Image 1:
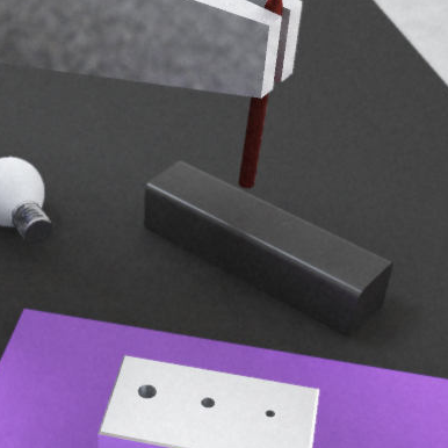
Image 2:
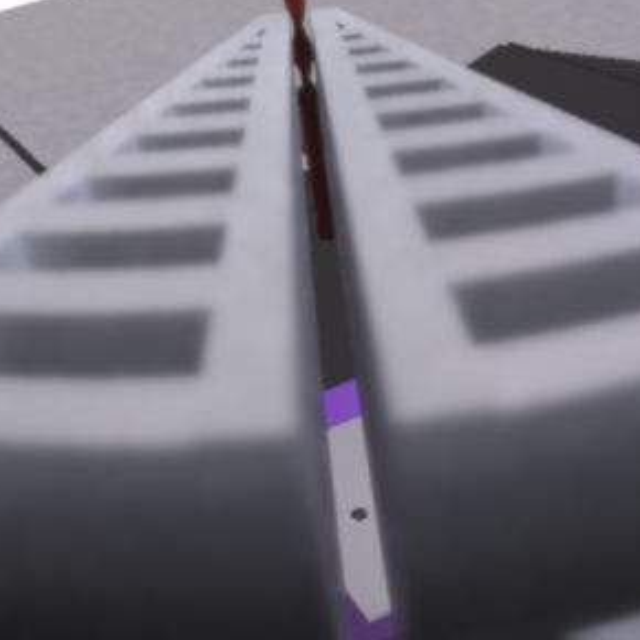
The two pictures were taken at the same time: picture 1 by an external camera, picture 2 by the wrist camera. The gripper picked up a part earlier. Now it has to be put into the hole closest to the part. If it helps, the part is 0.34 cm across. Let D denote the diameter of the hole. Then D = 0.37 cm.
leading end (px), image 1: (246, 184)
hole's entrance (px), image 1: (207, 402)
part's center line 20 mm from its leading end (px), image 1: (259, 100)
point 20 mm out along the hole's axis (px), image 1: (213, 349)
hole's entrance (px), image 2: (359, 513)
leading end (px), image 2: (328, 236)
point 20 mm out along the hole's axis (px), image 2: (352, 457)
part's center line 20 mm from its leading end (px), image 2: (312, 129)
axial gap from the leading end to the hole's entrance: 72.2 mm
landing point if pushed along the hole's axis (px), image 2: (358, 499)
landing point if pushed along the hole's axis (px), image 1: (220, 410)

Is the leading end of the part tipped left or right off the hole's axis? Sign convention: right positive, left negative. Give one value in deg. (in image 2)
2

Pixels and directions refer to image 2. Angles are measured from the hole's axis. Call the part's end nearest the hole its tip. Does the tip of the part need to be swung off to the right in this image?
No.

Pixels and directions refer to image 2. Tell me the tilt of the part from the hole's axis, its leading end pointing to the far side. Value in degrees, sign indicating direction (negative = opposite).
-1

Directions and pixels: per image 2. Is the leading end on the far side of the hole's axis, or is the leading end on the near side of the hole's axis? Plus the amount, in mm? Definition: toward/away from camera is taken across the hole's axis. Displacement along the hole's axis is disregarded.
4.2 mm to the far side

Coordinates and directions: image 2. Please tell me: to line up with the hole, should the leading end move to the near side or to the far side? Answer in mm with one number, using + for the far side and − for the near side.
-4.2

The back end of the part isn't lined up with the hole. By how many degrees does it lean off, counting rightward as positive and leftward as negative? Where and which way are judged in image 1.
+2°

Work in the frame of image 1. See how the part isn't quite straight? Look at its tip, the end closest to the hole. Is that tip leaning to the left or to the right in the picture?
Left
